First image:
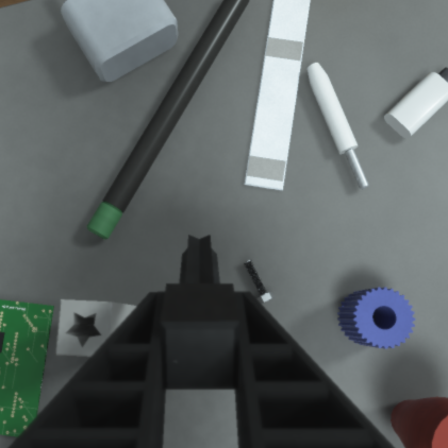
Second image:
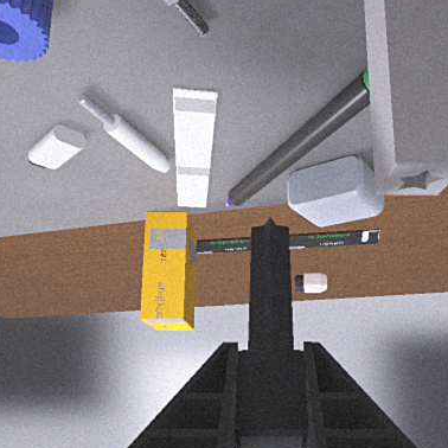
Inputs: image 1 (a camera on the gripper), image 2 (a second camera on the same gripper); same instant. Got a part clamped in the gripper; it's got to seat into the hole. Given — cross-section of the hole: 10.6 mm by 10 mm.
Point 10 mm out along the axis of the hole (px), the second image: (422, 223)
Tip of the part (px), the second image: (270, 230)
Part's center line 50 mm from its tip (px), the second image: (271, 401)
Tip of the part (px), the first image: (199, 248)
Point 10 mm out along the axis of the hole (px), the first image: (75, 329)
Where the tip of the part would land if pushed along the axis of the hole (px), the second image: (270, 219)
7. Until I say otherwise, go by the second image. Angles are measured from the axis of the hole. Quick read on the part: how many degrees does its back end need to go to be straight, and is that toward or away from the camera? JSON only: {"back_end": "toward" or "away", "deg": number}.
{"back_end": "away", "deg": 26}
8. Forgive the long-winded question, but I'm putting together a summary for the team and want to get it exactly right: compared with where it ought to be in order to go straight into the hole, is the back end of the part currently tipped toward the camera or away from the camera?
Toward
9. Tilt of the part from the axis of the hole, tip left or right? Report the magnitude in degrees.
Left, 4°
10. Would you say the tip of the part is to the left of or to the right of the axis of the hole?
Left
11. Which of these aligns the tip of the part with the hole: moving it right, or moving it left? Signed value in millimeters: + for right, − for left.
36.4
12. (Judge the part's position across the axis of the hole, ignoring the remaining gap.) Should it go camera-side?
Yes.
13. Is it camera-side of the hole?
No.
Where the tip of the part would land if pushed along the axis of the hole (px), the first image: (199, 249)
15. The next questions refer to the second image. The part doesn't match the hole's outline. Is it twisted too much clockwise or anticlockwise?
anticlockwise
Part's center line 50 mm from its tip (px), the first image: (199, 332)
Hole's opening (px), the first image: (83, 328)
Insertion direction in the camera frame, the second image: [0.00, -0.98, 0.22]
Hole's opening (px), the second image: (418, 181)
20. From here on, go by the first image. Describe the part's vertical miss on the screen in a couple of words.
Too far up
